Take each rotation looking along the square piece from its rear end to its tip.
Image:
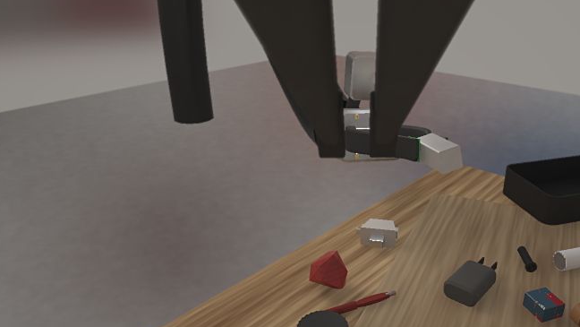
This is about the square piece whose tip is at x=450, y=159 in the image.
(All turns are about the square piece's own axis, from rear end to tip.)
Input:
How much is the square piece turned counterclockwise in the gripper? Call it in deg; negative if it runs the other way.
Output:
-16
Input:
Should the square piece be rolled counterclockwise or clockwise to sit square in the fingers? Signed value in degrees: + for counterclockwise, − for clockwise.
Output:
+16
